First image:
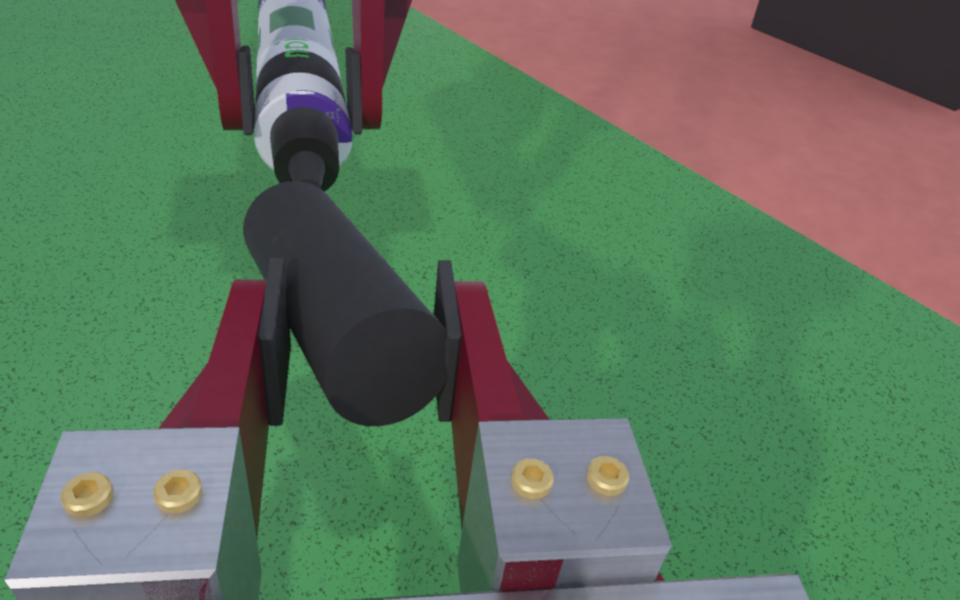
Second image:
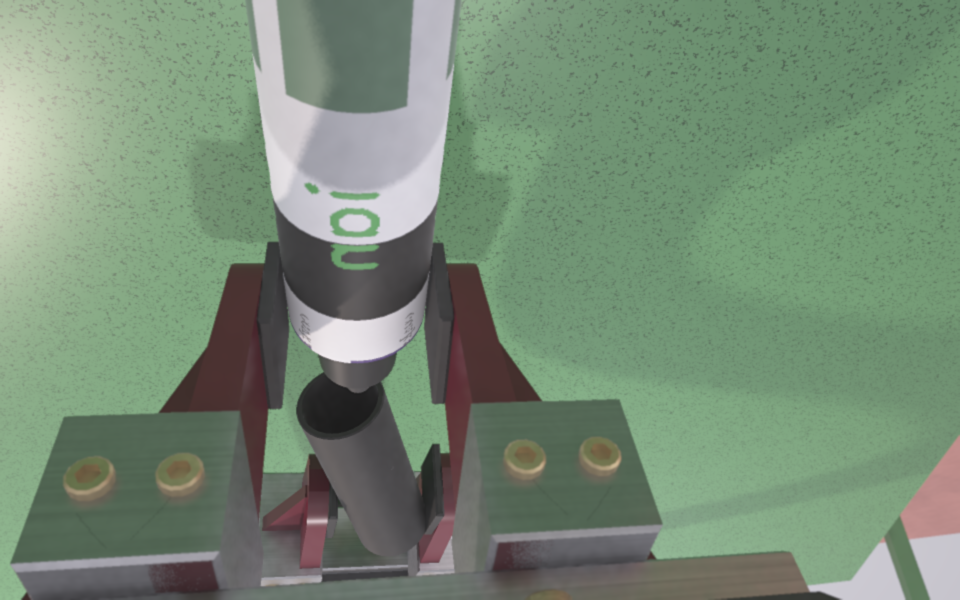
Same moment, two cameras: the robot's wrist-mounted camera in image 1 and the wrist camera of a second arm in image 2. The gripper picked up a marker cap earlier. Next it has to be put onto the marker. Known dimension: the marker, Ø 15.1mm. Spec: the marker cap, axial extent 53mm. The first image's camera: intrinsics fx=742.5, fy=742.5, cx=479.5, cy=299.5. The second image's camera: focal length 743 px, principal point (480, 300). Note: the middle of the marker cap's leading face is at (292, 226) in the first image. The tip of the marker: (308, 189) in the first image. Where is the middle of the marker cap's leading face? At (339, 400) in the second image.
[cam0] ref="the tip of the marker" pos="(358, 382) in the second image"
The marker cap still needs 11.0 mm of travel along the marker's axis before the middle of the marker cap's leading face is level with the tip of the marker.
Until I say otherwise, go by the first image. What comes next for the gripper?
Tilt the marker cap's rear end 13° left and 8° away from the camera, pivoting on its leading end. Move the marker cap 3.6 mm right and 2.1 mm towards the camera. Then guide it straight on.
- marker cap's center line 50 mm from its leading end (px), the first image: (382, 357)
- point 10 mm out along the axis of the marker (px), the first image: (310, 213)
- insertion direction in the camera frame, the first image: [-0.22, -0.58, 0.78]
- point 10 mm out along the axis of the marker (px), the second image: (358, 406)
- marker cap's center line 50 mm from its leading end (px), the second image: (390, 515)
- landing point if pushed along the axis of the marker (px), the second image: (338, 372)
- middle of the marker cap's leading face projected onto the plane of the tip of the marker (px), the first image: (290, 199)
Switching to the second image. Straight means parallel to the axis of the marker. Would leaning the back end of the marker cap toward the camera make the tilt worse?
Yes
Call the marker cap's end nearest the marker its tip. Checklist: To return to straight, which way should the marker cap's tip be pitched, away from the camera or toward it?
The tip should be pitched 9° toward the camera.
